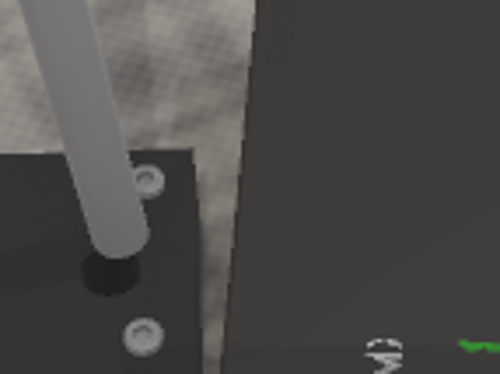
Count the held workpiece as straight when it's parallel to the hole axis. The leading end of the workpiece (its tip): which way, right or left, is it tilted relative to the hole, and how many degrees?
Right, 4.3°

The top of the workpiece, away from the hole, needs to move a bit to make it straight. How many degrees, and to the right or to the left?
4.3° to the right

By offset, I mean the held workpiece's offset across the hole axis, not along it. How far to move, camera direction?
3.6 mm toward the camera.

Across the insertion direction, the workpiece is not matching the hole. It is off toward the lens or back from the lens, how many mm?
Back from the lens, 3.6 mm.

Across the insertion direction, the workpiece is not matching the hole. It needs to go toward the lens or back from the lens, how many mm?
Toward the lens, 3.6 mm.

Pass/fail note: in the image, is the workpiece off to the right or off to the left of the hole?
Off to the right
